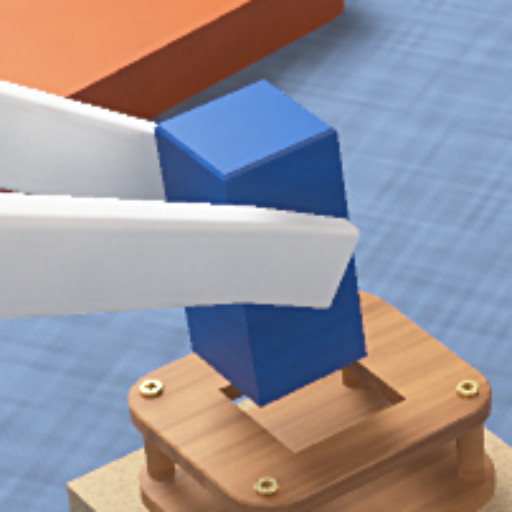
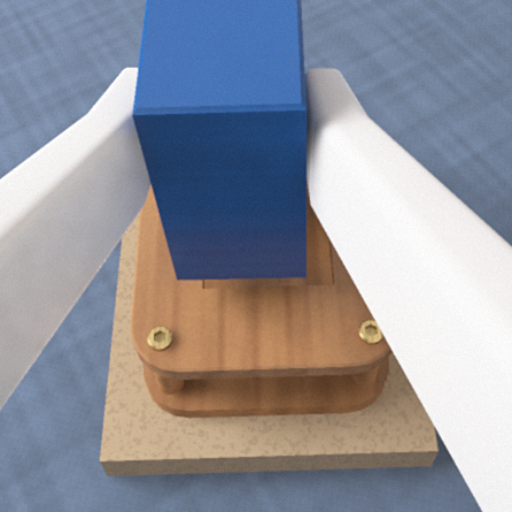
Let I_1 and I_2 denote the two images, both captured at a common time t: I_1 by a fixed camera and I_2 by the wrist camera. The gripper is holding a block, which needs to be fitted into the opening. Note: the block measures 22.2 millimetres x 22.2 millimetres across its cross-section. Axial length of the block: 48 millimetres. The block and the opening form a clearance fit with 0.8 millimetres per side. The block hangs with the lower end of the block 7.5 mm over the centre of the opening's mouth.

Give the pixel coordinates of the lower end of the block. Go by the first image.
(280, 356)
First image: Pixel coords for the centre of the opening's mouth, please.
(312, 394)
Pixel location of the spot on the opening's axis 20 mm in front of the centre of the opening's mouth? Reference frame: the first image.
(304, 302)
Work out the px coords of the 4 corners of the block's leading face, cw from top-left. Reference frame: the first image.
(197, 354), (297, 307), (362, 358), (261, 407)
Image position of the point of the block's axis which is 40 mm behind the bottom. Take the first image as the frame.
(250, 166)
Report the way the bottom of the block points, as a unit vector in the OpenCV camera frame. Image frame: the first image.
[0.04, 0.81, 0.59]
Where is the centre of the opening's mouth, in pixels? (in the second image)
(266, 229)
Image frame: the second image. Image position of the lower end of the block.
(242, 223)
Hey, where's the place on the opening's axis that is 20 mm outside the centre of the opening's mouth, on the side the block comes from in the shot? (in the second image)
(265, 167)
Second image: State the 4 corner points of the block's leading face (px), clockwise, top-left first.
(188, 175), (298, 173), (302, 275), (181, 278)
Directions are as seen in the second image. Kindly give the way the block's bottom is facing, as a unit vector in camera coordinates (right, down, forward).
[0.05, 0.64, 0.77]
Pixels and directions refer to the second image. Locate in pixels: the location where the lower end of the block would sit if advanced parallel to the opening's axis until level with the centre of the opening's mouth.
(244, 244)
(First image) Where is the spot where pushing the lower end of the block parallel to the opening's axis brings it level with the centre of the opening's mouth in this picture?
(283, 390)
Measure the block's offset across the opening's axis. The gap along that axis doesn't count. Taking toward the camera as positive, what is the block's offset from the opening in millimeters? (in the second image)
3.2 mm
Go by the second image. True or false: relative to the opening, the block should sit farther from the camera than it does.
True
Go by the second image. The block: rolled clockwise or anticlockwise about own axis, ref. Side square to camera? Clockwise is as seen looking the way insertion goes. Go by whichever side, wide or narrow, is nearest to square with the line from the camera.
clockwise
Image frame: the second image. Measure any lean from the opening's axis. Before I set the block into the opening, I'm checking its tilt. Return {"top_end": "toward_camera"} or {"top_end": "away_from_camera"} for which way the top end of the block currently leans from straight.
{"top_end": "toward_camera"}
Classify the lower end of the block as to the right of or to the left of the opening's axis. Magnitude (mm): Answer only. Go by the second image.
left, 4.4 mm
